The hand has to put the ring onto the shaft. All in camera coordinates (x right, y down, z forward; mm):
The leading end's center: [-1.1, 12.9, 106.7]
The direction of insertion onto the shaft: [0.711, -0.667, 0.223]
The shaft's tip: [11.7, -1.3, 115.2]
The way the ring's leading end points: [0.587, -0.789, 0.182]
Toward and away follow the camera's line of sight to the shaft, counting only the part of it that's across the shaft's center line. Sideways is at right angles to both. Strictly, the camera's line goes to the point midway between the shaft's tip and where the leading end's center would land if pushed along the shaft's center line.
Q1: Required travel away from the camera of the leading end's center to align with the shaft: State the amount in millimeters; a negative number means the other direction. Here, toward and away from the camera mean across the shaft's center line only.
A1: 4.0
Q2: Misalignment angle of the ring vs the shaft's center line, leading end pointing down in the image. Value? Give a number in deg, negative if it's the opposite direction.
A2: -9.8
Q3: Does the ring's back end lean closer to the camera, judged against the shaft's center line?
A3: no
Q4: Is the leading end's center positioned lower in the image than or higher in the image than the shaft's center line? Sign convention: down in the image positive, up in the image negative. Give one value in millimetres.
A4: 1.9
